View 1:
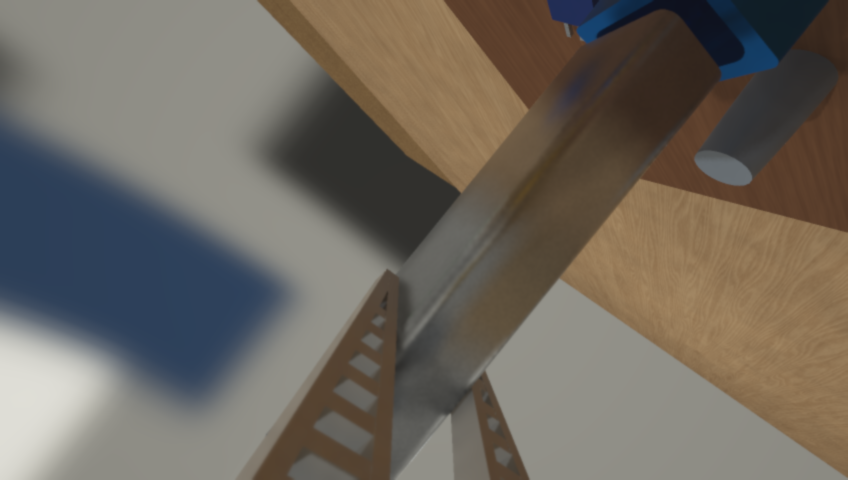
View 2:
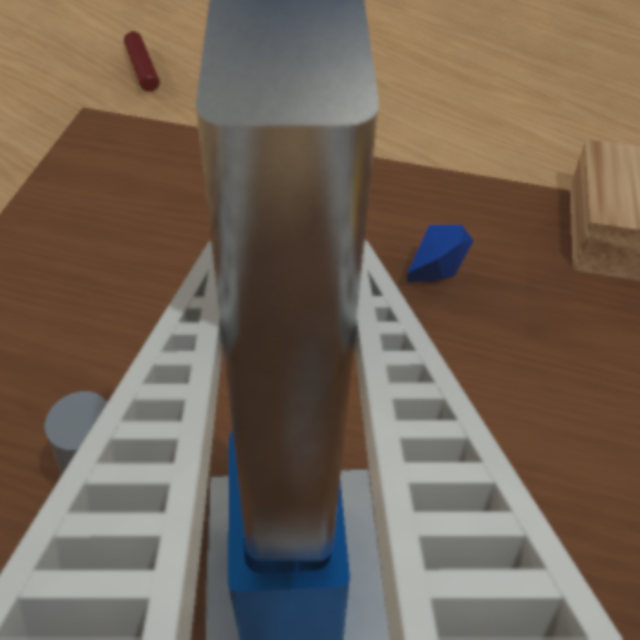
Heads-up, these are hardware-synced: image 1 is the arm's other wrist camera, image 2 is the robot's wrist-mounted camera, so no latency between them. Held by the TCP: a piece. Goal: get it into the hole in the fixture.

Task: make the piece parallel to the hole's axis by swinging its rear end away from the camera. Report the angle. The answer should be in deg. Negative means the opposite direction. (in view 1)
1
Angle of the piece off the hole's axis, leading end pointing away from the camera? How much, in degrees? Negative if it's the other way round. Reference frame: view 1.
1
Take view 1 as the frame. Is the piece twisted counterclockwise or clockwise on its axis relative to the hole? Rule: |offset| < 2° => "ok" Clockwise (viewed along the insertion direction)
Clockwise
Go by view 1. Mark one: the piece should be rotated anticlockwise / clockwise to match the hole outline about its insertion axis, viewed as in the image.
anticlockwise
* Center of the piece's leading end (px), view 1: (640, 63)
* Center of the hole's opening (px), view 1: (660, 44)
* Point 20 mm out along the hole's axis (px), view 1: (609, 108)
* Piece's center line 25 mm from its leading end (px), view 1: (577, 141)
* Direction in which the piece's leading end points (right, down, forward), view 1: [0.63, -0.78, 0.00]
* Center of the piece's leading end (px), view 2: (289, 490)
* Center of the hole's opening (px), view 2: (285, 501)
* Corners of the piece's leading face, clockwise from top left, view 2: (249, 427), (328, 427), (334, 560), (244, 560)
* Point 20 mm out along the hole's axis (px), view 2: (283, 466)
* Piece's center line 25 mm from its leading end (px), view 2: (288, 444)
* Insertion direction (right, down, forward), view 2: [0.02, 0.71, 0.70]
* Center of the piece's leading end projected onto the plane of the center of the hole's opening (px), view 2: (289, 501)
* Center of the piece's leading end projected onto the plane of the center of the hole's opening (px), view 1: (657, 41)
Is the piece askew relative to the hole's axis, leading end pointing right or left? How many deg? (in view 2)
1° left
